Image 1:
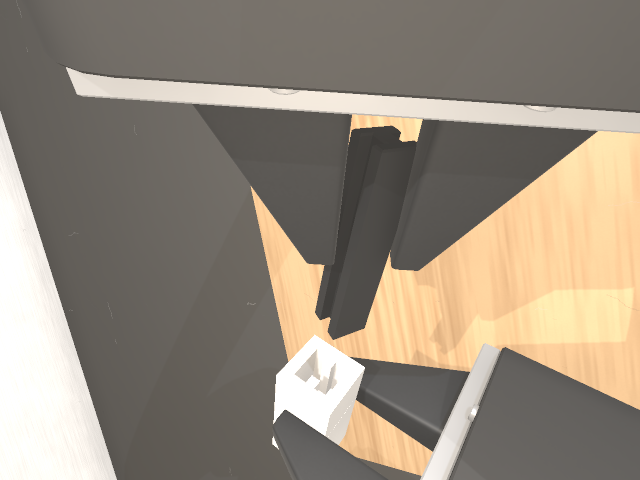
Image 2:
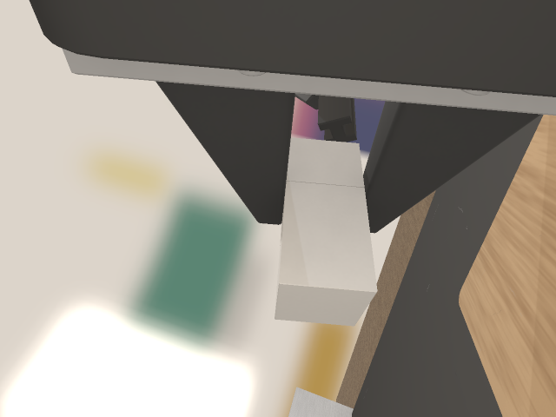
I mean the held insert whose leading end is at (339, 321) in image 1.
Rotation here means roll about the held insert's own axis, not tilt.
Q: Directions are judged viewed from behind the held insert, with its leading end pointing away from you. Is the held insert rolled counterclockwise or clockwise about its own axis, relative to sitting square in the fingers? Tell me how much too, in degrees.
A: Counterclockwise, 31°

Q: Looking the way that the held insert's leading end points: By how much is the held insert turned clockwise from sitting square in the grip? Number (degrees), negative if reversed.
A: -31

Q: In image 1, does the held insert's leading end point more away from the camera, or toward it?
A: Away

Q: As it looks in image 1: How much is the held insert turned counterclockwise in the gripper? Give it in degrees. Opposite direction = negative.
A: 31

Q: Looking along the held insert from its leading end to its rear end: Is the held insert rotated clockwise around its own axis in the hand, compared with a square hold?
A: Yes
